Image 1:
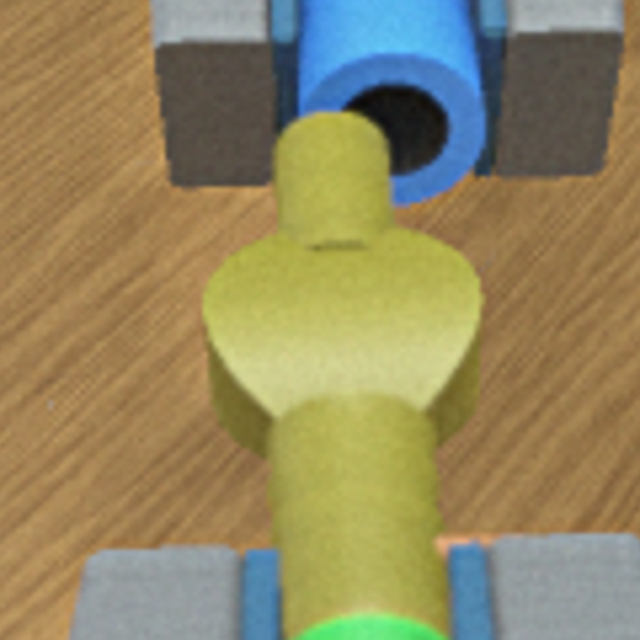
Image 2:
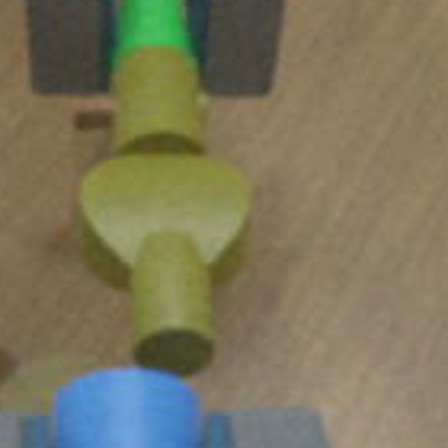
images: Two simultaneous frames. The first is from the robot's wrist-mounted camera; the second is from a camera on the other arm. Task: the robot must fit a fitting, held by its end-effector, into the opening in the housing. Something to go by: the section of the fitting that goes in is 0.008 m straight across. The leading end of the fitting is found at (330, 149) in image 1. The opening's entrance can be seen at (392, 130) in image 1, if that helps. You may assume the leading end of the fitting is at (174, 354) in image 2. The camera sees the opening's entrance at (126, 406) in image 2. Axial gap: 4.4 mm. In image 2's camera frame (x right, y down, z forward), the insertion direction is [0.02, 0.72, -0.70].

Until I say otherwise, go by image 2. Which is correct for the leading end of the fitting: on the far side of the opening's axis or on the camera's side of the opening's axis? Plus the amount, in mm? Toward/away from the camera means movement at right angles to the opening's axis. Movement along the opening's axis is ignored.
Camera's side, 2 mm

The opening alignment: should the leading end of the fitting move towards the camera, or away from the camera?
Away

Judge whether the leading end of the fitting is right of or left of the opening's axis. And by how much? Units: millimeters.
Right, 5 mm

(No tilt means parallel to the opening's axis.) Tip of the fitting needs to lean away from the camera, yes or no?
Yes

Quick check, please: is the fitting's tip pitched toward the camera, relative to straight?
Yes

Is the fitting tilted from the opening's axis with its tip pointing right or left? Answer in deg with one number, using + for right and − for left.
1.4

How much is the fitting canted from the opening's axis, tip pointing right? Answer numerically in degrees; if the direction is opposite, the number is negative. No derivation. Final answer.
1.4
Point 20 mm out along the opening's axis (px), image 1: (406, 308)
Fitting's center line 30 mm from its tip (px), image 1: (354, 503)
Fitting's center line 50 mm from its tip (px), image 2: (151, 33)
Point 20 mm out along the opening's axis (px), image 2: (125, 228)
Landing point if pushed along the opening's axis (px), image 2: (175, 397)
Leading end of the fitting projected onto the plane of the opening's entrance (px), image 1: (329, 113)

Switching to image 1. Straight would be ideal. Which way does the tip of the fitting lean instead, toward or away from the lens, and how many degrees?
Toward the lens, 9.5°
